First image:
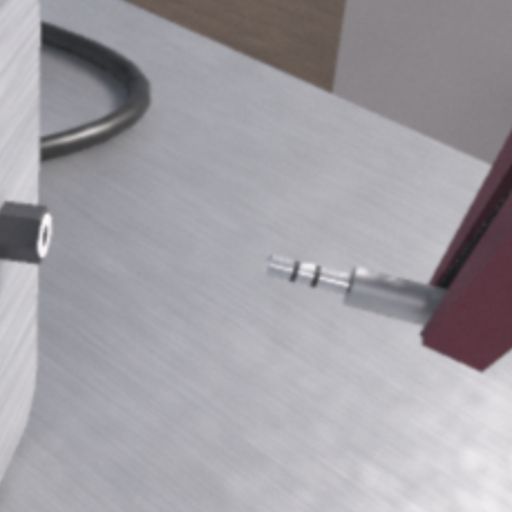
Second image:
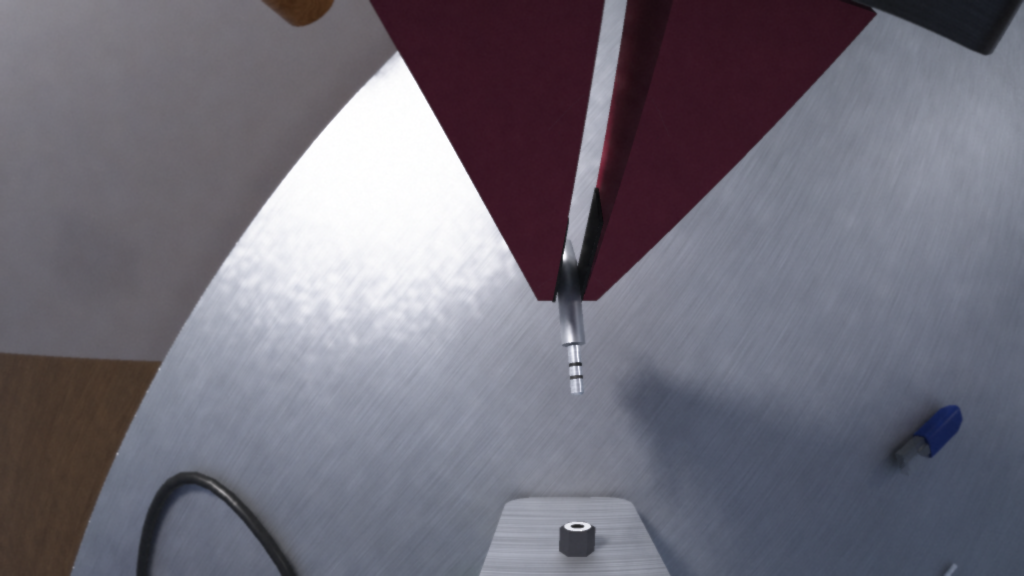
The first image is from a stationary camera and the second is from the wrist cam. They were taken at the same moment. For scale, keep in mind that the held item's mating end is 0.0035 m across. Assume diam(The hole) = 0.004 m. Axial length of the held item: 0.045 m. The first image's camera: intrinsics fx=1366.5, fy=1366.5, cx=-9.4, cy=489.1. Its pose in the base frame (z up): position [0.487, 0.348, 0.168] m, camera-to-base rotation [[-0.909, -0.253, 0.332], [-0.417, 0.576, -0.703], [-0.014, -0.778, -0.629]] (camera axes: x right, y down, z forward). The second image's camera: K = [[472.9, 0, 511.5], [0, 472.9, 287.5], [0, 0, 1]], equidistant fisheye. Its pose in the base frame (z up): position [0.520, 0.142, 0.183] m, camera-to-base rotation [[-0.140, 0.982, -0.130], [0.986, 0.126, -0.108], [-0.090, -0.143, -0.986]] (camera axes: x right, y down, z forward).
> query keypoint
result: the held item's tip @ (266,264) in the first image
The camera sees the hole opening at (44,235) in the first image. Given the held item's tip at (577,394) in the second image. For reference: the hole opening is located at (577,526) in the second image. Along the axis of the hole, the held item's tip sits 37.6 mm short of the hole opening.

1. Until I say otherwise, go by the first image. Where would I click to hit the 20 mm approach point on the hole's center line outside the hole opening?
(160,250)
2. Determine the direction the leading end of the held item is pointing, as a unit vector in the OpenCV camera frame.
[-0.96, -0.26, 0.06]
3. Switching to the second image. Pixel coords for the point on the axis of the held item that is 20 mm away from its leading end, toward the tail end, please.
(571,323)
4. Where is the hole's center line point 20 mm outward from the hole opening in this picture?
(579,458)
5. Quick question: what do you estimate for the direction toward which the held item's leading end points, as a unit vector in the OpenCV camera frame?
[0.05, 0.94, -0.32]
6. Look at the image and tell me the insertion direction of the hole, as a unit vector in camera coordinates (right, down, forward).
[0.00, 0.99, -0.14]
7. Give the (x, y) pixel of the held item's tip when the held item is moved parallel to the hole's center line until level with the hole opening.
(575,526)
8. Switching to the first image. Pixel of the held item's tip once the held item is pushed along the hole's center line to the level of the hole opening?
(45,235)
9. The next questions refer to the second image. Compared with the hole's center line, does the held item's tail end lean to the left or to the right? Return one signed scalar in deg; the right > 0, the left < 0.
-4
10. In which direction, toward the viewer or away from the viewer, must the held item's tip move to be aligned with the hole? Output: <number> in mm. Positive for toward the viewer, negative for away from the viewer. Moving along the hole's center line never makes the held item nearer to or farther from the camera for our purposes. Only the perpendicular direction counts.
0.1
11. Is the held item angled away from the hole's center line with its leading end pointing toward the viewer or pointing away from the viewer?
Toward
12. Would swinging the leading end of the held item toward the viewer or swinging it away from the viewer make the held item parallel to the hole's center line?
Away
